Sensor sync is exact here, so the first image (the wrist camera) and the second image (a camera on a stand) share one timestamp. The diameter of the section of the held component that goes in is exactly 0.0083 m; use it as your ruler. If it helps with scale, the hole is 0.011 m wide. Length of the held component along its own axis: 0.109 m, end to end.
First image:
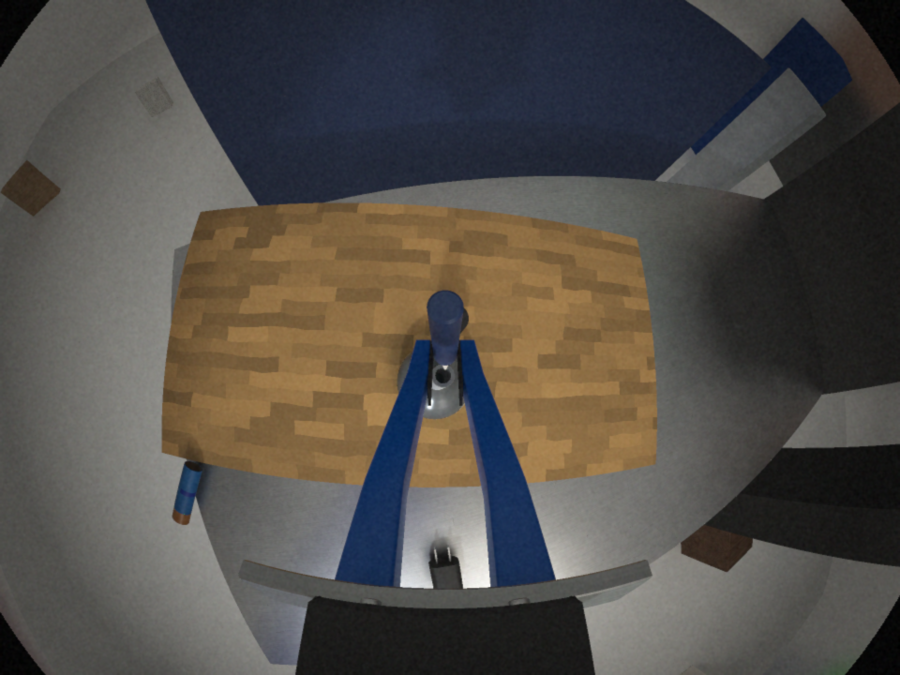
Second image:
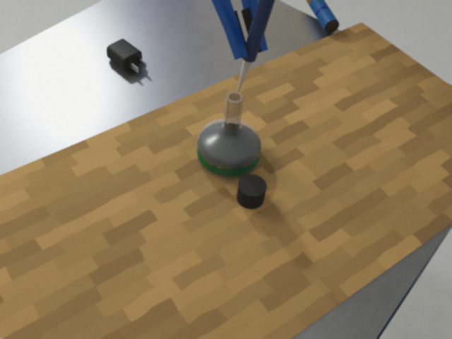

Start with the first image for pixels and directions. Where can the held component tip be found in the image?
(445, 368)
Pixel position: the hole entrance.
(443, 375)
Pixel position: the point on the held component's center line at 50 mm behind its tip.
(445, 349)
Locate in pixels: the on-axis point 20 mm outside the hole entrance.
(446, 372)
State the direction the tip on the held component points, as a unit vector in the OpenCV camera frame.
[0.00, 0.28, 0.96]
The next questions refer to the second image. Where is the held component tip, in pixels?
(237, 92)
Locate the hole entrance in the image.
(234, 96)
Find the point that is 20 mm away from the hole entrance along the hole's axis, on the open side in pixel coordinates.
(236, 80)
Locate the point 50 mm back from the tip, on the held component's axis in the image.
(251, 48)
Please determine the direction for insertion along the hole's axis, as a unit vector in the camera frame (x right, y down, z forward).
[-0.07, 0.66, 0.75]
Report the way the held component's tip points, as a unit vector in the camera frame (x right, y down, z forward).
[-0.22, 0.65, 0.73]
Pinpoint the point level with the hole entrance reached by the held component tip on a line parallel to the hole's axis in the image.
(237, 99)
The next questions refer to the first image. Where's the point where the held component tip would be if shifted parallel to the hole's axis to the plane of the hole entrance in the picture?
(443, 369)
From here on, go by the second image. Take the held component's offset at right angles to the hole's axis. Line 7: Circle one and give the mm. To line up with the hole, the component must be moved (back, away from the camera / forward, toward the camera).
Back, away from the camera, 3.1 mm
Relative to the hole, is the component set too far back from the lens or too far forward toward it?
Too far forward toward the lens, 3.1 mm.
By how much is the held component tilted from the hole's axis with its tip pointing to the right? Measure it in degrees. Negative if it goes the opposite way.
-8.5
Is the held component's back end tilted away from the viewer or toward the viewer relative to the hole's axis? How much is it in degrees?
Away, 1.2 degrees
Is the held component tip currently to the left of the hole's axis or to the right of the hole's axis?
Right
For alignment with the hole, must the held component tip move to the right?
No
